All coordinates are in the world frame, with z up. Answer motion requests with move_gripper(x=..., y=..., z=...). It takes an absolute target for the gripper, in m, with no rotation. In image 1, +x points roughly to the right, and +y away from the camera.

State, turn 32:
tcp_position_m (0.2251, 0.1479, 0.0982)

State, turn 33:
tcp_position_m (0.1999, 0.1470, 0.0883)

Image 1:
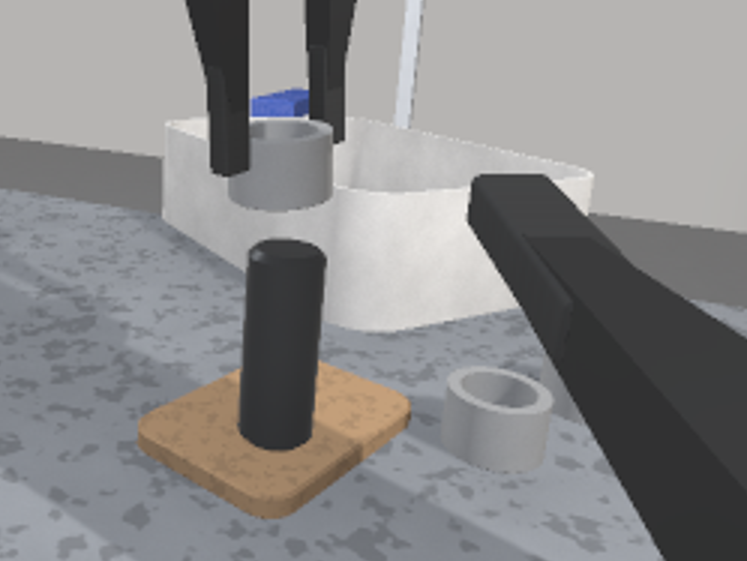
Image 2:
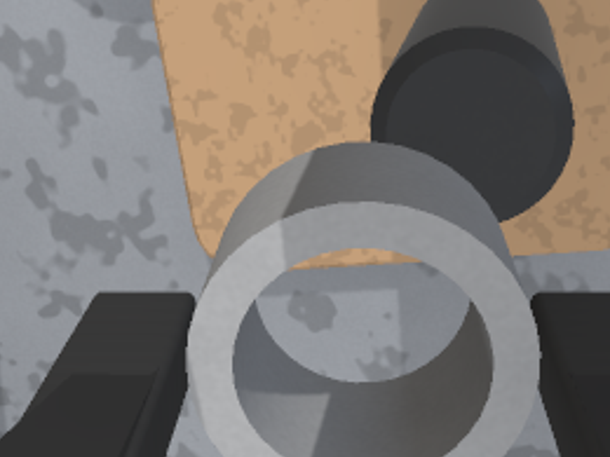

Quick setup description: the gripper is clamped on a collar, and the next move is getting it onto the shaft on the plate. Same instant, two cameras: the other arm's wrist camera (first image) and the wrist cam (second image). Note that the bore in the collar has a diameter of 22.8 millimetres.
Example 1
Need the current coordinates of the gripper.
(0.1999, 0.1470, 0.0883)

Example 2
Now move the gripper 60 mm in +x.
move_gripper(x=0.2599, y=0.1470, z=0.0883)

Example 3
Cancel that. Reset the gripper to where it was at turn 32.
move_gripper(x=0.2251, y=0.1479, z=0.0982)
